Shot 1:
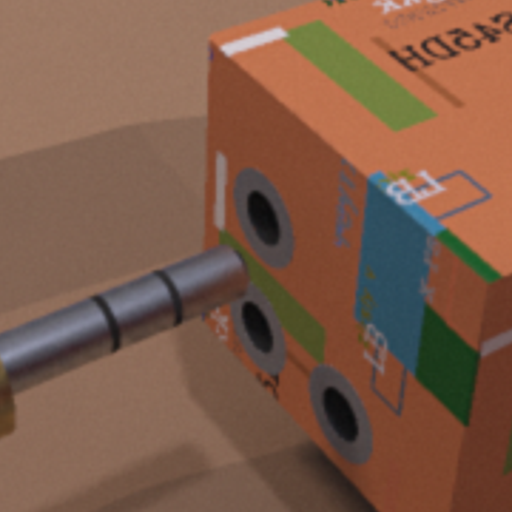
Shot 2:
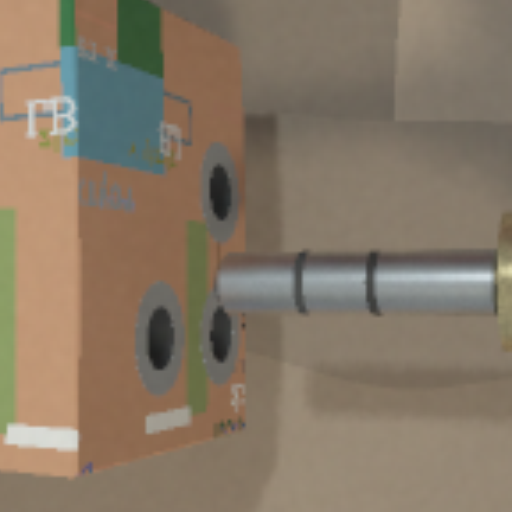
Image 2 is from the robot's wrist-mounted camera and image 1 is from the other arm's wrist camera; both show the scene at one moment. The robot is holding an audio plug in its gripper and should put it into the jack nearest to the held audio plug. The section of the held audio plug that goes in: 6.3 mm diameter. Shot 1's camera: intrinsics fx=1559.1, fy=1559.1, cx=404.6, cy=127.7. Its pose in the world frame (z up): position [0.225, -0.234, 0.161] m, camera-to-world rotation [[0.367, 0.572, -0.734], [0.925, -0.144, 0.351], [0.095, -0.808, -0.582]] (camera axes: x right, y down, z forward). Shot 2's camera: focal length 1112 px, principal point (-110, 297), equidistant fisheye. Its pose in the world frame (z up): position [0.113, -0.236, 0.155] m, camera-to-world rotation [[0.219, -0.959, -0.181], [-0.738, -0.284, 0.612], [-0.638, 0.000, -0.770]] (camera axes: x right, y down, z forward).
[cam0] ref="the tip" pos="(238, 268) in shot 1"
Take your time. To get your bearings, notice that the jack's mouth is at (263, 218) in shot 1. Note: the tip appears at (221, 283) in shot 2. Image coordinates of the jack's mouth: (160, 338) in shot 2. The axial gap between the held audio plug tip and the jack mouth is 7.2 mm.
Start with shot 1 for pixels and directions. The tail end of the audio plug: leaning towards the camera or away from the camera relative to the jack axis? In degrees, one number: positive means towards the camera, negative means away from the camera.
0
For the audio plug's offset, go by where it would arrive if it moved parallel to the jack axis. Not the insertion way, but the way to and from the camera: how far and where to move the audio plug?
4.1 mm farther from the camera
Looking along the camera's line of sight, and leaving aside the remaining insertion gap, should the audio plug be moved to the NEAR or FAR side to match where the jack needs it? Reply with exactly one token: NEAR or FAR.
FAR
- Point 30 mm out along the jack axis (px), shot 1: (24, 313)
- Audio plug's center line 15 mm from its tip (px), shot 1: (118, 318)
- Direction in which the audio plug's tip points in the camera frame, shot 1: [0.78, -0.30, 0.54]
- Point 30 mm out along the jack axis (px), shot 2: (434, 343)
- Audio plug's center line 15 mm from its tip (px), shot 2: (359, 282)
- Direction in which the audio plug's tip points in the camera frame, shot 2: [-0.77, 0.00, 0.64]
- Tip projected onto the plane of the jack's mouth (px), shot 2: (160, 284)
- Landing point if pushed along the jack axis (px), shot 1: (292, 245)
